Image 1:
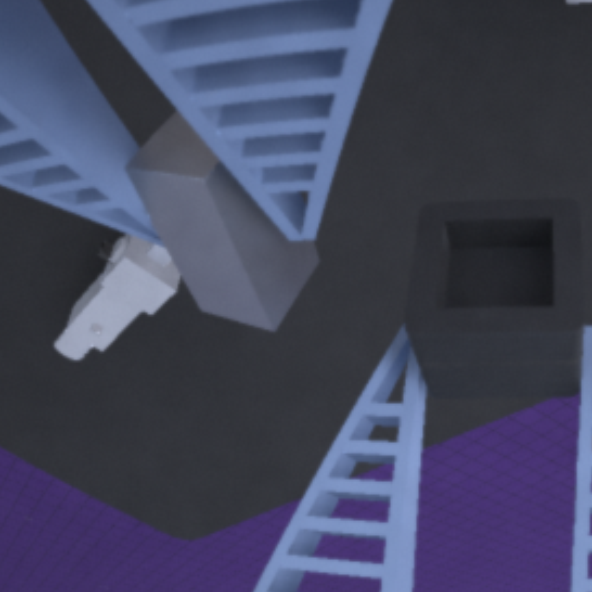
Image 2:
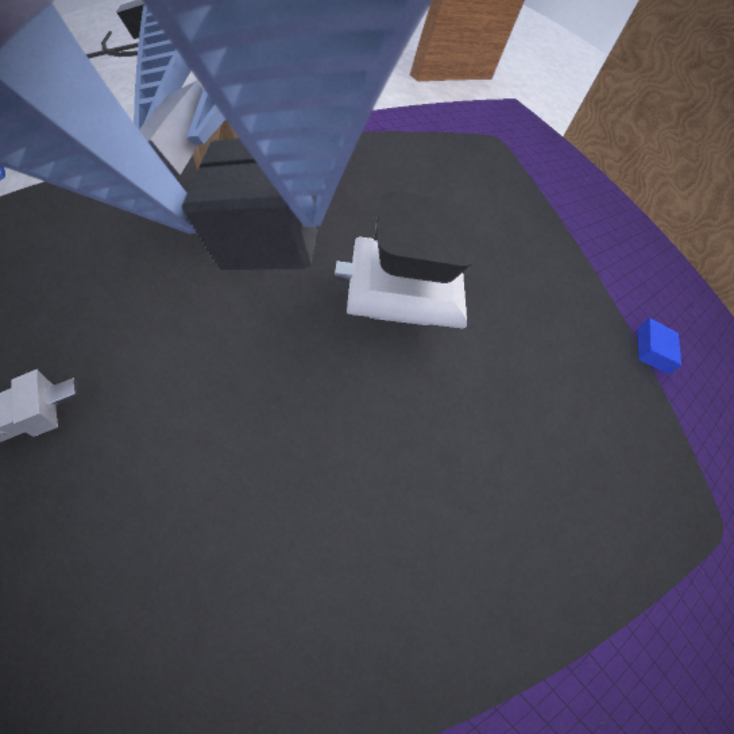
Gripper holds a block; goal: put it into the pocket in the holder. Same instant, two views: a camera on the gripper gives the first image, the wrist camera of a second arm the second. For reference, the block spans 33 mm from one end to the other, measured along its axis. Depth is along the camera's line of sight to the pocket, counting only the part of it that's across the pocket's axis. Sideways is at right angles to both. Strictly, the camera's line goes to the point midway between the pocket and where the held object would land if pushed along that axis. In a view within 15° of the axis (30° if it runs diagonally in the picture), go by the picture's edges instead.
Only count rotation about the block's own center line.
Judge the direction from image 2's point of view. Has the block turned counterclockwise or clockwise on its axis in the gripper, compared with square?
Counterclockwise
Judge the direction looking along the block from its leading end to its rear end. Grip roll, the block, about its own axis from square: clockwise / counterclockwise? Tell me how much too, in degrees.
Counterclockwise, 18 deg
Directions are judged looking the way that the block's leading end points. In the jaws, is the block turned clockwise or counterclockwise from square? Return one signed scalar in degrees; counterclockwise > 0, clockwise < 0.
-18
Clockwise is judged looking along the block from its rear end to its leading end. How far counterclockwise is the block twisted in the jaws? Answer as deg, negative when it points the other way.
-18
